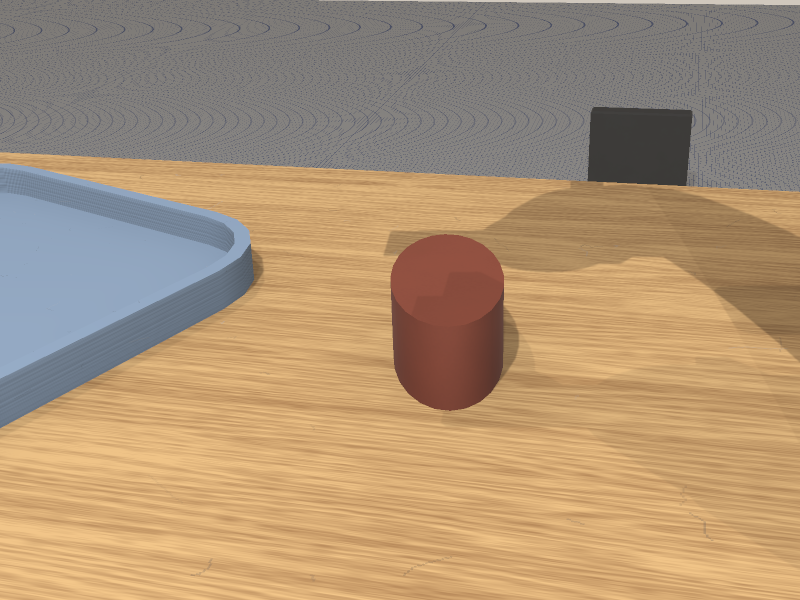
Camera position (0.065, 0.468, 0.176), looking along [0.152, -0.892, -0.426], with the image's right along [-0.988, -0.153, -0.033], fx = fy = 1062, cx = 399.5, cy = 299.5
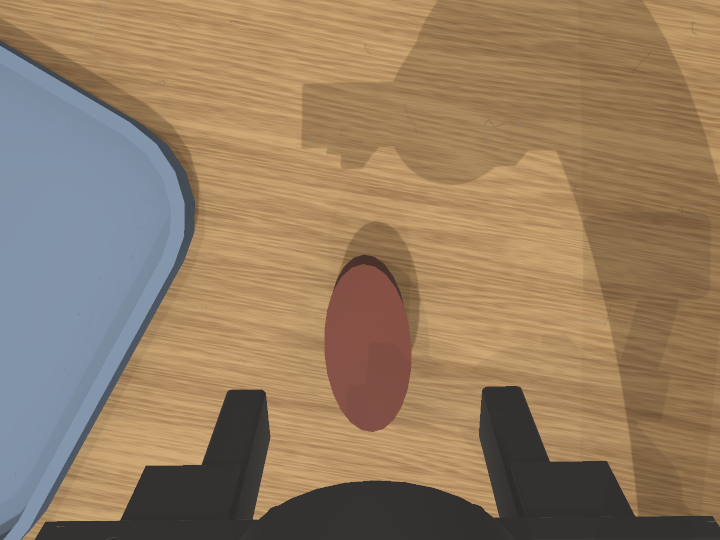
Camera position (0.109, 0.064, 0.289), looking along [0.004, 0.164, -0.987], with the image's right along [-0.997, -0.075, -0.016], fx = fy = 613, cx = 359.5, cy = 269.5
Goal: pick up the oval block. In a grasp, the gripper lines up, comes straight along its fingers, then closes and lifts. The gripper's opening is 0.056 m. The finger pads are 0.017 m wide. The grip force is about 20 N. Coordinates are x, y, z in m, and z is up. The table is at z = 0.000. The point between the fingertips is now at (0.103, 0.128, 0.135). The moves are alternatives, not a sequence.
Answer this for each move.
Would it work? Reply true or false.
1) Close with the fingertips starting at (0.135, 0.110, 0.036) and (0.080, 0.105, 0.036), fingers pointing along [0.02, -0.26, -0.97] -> false
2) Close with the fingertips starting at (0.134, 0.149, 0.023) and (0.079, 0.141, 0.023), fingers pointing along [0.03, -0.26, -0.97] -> true
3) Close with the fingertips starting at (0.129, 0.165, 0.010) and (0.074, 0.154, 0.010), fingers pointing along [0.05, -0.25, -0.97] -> true
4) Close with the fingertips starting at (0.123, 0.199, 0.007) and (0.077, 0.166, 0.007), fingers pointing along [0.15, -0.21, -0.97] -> false
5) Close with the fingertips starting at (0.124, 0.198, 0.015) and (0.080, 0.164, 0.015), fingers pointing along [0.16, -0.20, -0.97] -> false
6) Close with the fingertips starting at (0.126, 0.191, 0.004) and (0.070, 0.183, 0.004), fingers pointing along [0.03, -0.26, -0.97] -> false
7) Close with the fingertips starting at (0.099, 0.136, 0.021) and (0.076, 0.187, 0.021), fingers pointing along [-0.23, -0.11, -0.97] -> false
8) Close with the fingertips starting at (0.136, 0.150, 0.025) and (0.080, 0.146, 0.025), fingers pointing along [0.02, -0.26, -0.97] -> true
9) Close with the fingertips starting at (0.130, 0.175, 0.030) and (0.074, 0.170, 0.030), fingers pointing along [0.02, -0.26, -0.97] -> false
